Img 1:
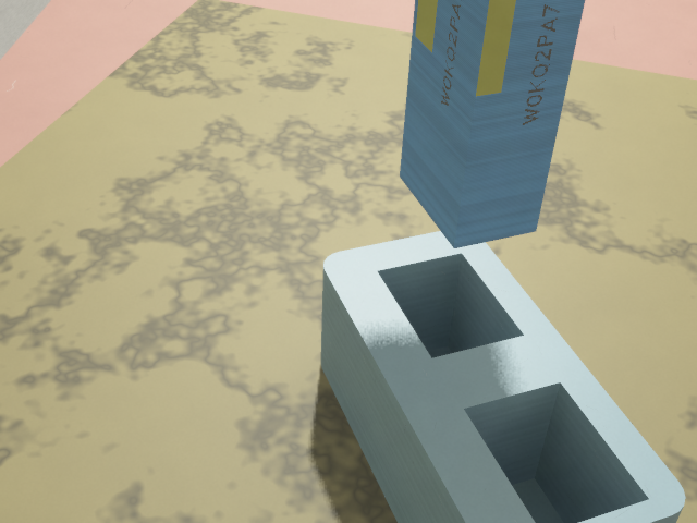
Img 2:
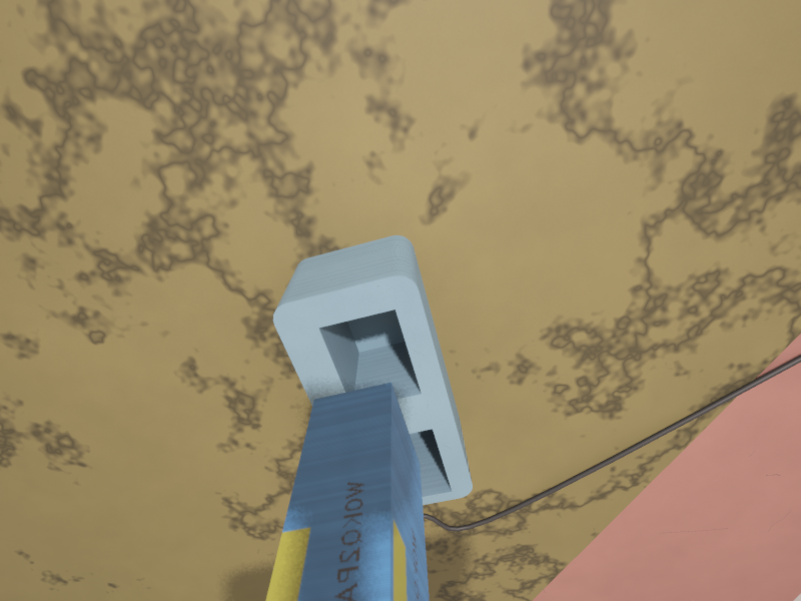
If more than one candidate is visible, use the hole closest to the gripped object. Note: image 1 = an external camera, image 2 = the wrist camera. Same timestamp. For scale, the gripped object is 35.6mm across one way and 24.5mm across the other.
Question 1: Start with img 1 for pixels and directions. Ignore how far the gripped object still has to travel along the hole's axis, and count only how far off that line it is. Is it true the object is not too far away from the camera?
Yes
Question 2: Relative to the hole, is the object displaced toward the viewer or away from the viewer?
Toward the viewer
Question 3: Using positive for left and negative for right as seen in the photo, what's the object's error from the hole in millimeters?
-0.9 mm
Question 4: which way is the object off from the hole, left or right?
right
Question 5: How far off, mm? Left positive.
-0.9 mm
